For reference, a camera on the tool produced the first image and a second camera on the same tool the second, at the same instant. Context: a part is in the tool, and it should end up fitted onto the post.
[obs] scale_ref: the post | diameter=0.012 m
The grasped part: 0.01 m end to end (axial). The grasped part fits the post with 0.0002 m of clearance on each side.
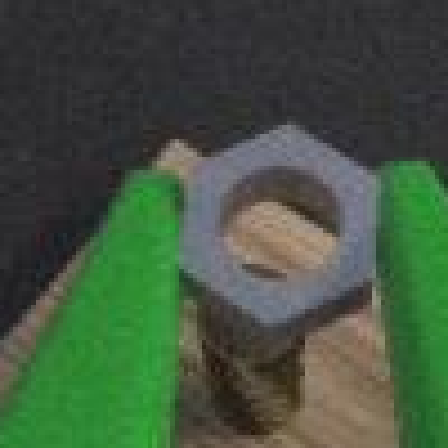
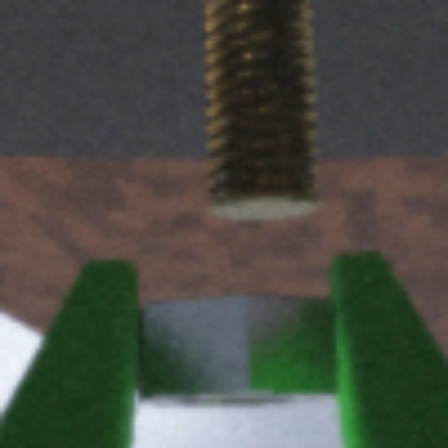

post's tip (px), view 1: (250, 312)
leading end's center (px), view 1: (280, 253)
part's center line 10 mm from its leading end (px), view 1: (279, 222)
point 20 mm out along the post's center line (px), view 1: (247, 257)
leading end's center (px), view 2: (234, 306)
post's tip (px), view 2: (264, 210)
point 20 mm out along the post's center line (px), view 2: (269, 398)
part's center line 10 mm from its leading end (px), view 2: (236, 399)
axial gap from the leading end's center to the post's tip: 9.7 mm
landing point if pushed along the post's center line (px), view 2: (233, 217)
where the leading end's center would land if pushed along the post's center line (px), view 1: (280, 279)

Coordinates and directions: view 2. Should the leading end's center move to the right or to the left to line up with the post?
right

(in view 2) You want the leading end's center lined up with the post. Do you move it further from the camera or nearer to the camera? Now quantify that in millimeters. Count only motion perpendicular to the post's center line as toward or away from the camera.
nearer, 3.8 mm

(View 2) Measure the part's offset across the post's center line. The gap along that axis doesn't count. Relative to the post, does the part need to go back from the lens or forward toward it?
Forward toward the lens, 3.8 mm.

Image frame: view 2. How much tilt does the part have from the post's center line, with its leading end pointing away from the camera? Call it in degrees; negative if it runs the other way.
0.0

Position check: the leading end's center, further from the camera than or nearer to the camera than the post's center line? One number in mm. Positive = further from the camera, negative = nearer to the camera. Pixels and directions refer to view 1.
3.7

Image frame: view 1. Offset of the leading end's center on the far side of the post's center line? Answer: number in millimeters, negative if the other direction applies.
3.7
